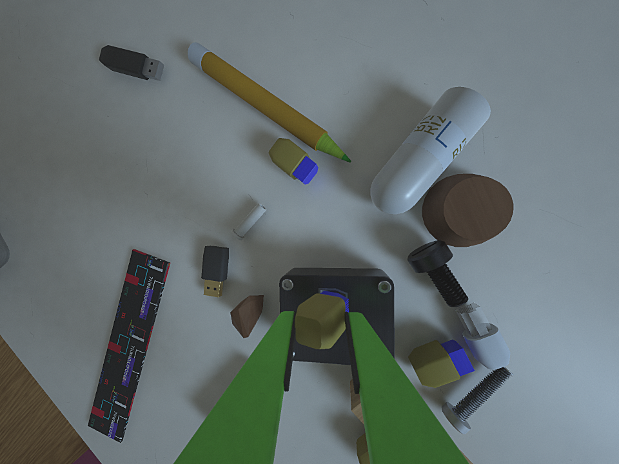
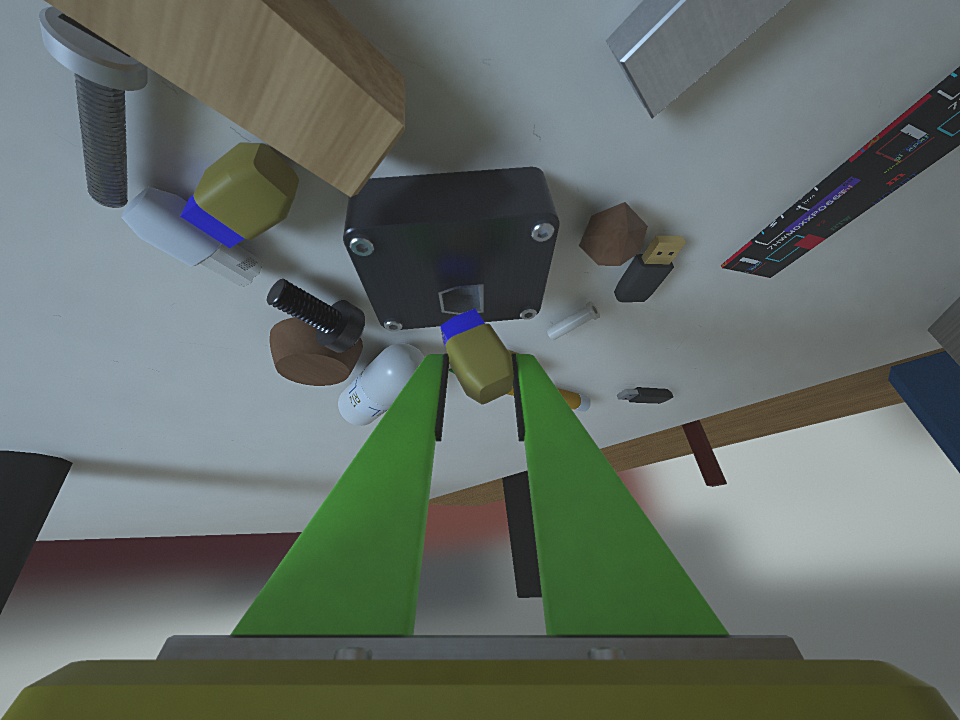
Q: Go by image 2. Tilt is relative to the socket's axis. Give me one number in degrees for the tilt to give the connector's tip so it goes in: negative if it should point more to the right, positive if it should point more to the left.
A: -21°
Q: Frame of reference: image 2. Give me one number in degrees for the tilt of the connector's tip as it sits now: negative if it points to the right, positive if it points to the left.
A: +21°
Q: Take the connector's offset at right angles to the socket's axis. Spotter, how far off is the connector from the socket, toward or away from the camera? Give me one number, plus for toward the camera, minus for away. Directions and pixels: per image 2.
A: -2 mm
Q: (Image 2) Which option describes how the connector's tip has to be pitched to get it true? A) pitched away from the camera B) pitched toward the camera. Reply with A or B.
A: B
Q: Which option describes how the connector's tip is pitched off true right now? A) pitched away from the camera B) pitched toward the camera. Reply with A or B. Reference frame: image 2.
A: A
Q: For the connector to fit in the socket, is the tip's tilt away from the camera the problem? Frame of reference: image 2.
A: Yes
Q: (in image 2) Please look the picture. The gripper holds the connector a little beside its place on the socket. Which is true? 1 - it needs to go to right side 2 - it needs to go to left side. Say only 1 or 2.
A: 1
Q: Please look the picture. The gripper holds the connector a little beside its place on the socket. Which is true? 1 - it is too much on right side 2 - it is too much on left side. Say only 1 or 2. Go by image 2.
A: 2
